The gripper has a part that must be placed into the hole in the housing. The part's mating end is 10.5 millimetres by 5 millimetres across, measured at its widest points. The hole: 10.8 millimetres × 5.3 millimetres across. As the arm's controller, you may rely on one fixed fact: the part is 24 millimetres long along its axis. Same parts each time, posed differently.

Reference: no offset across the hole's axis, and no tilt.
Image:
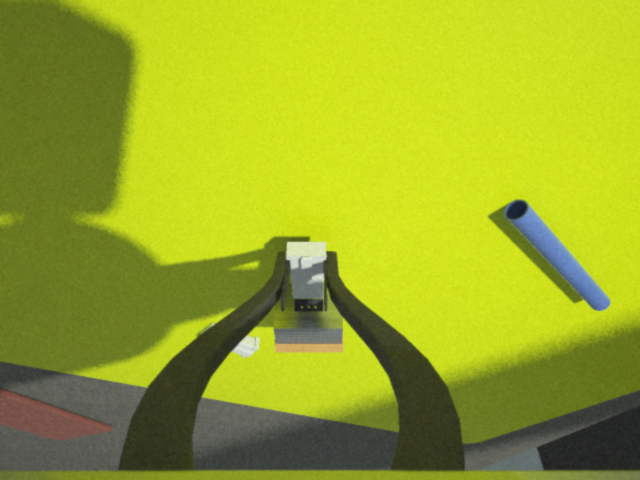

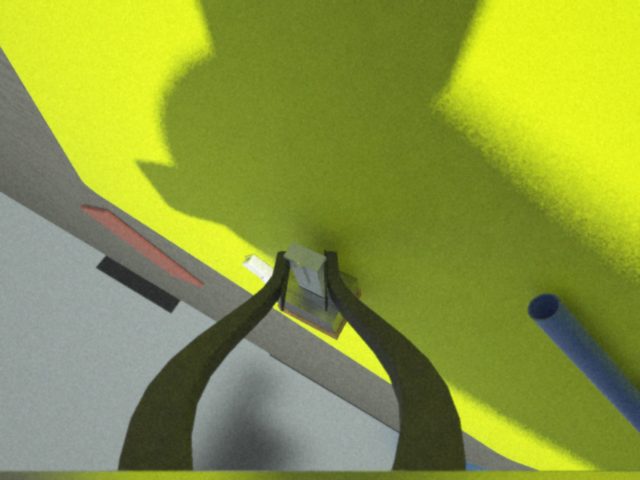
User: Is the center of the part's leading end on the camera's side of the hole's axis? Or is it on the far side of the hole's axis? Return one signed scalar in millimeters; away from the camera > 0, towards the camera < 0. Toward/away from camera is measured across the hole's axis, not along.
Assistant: 0.1

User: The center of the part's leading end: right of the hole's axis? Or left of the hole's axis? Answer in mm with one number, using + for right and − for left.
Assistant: 0.1
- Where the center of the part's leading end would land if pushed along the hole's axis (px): [314, 285]
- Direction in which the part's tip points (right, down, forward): [0.12, 0.47, 0.88]

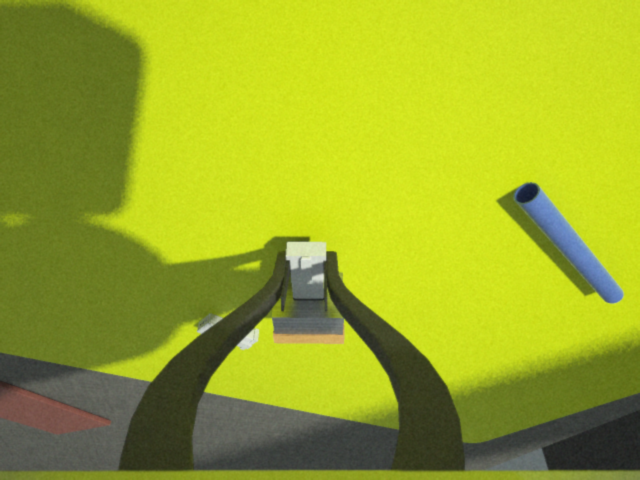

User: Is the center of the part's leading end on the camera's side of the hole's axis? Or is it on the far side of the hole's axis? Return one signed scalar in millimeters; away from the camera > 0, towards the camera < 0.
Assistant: -0.1

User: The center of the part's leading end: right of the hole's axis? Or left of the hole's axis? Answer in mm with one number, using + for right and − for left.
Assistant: 0.0
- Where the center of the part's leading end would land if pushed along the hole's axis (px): [308, 294]
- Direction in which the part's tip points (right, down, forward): [0.01, 0.65, 0.76]

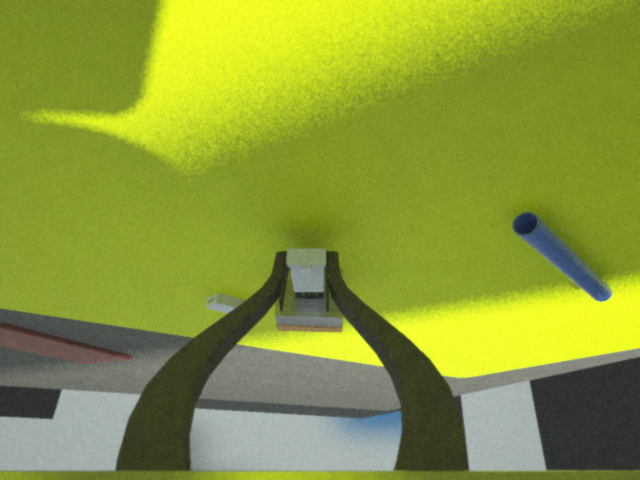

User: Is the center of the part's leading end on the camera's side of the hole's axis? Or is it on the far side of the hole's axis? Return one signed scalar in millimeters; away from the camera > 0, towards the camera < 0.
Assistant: -0.1

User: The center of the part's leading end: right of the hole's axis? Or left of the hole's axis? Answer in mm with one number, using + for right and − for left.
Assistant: 0.0
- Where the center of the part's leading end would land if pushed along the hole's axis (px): [309, 292]
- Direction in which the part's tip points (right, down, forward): [0.01, 0.46, 0.89]

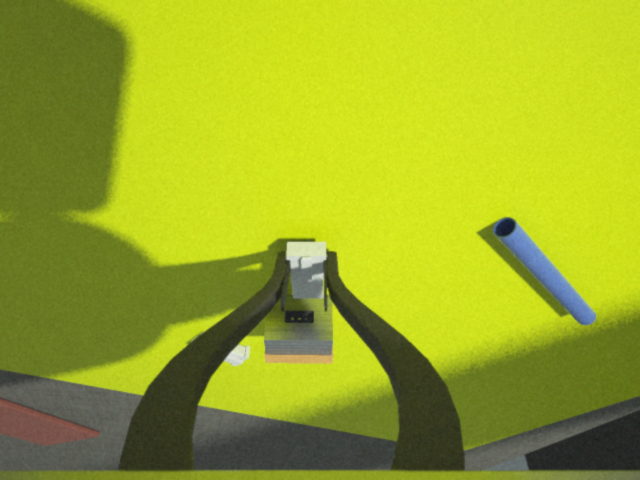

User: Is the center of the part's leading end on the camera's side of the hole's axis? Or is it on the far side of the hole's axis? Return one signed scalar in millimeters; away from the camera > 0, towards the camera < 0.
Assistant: 2.6

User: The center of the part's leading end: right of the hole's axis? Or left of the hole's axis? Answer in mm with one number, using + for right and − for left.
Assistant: 3.3
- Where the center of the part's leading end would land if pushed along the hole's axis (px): [308, 310]
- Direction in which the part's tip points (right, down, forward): [0.00, 0.65, 0.76]

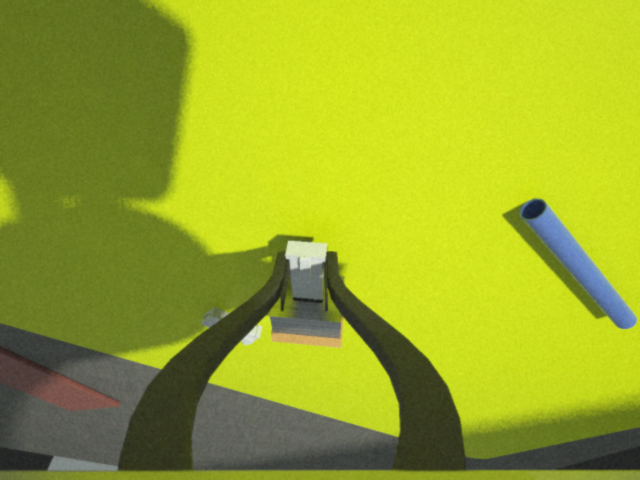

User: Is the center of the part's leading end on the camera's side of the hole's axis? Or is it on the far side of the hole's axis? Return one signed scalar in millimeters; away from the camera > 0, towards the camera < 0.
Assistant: 0.1

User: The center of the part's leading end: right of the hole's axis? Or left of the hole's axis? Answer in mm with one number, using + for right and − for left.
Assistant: 0.1
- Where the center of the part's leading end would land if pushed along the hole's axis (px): [308, 295]
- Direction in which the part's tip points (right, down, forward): [0.01, 0.65, 0.76]

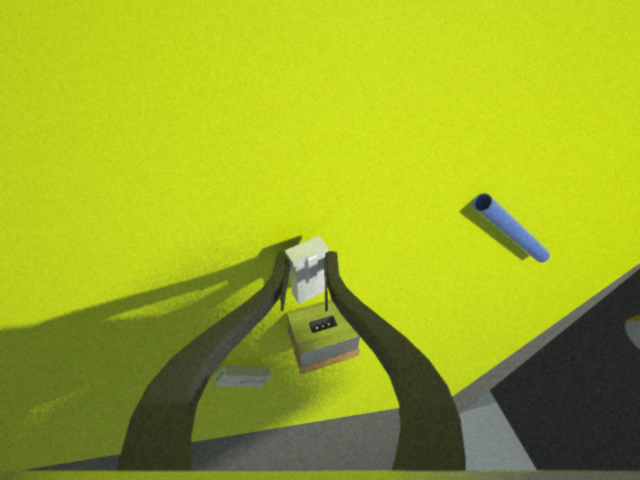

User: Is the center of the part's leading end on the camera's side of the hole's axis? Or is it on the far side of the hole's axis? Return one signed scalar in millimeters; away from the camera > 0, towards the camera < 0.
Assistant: -1.4

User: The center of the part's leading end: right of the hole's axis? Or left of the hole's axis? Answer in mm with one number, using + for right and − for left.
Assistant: -5.5
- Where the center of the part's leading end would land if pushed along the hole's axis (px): [309, 327]
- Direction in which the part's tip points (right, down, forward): [0.00, 0.65, 0.76]

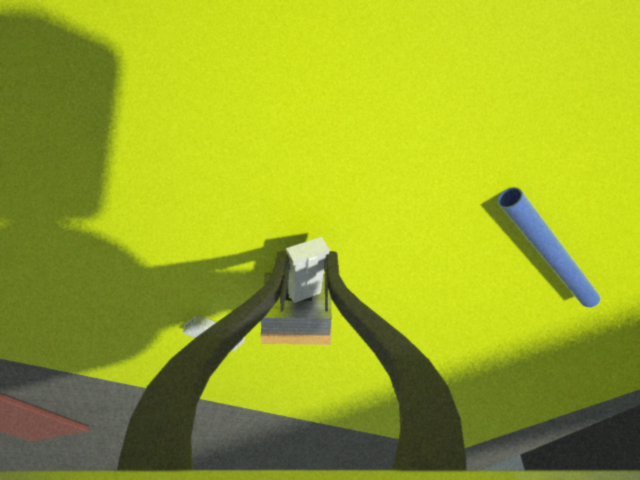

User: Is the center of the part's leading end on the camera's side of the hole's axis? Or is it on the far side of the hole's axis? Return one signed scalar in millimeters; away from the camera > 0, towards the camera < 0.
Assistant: -1.0

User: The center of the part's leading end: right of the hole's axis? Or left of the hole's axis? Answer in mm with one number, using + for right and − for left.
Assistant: 2.7
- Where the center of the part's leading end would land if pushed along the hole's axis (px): [304, 296]
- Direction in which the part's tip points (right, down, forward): [-0.07, 0.65, 0.76]
